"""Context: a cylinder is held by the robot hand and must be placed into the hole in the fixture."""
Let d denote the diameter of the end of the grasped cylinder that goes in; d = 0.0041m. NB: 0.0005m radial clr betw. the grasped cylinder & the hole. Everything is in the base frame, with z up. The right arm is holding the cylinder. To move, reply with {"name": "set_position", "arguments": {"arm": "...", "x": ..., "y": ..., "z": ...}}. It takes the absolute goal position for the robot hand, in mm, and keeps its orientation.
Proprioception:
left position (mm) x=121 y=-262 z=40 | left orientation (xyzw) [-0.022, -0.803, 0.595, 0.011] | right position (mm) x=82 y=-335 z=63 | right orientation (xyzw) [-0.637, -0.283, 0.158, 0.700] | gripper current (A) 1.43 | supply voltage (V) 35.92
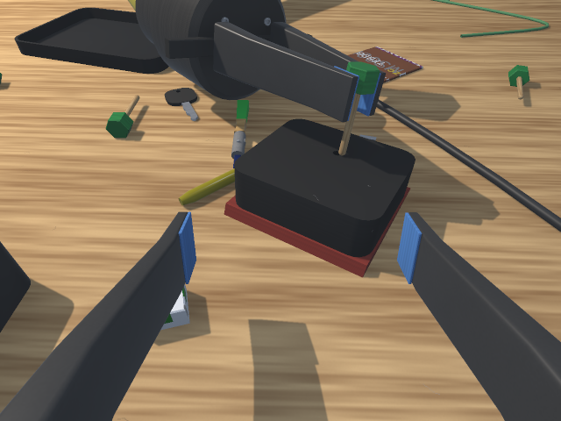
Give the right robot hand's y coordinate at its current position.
-335 mm
